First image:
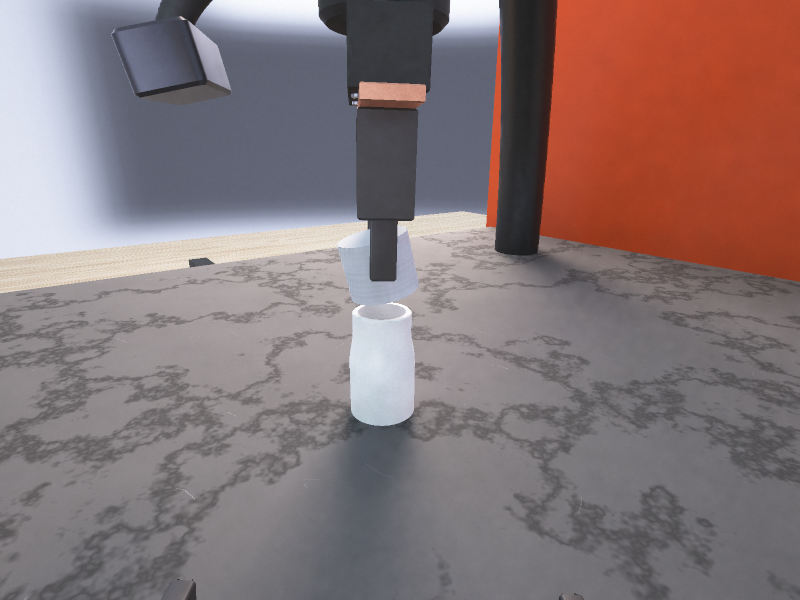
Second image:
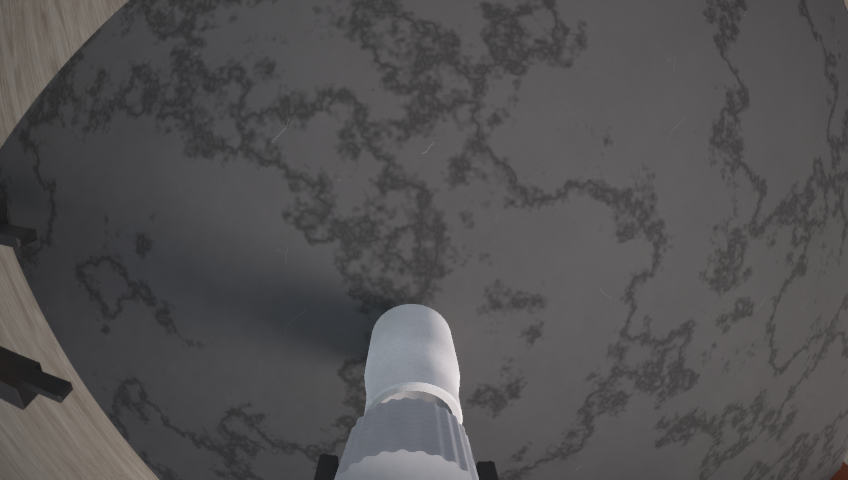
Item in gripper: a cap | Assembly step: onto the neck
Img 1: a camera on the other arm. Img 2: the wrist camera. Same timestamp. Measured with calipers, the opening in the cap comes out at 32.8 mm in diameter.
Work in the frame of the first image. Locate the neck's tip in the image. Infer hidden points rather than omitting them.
[381, 311]
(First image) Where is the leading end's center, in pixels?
[385, 291]
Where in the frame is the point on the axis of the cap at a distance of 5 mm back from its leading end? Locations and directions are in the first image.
[383, 282]
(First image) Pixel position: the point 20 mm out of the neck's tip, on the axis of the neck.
[381, 275]
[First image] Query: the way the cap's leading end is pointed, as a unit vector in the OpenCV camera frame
[0.21, 0.91, 0.36]
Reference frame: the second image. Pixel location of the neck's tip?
[413, 423]
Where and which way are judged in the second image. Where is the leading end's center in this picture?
[408, 451]
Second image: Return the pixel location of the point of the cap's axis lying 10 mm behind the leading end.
[407, 468]
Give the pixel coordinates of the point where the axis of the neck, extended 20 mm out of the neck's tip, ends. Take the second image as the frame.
[414, 465]
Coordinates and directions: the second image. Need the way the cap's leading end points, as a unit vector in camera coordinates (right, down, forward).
[-0.01, 0.01, 1.00]
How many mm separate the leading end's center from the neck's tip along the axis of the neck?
11.8 mm
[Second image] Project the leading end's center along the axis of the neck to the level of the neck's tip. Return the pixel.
[408, 427]
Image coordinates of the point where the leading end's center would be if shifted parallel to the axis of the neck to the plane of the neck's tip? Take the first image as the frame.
[385, 311]
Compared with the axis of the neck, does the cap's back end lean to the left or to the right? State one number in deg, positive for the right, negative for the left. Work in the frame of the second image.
-1.2
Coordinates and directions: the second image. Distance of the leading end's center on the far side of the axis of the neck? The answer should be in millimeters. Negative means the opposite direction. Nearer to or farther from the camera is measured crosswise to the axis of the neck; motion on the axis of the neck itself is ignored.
+1.7
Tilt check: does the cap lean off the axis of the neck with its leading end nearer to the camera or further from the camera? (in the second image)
Further
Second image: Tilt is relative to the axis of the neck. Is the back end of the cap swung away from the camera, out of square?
No
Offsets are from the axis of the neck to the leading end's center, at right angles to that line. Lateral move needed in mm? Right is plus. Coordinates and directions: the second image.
1.6 mm
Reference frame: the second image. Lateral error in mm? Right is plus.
-1.6 mm
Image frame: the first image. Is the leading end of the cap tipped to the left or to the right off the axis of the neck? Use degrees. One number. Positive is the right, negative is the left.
+12.6
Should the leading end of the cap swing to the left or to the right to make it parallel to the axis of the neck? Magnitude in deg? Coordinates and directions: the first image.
Left, 12.6 degrees
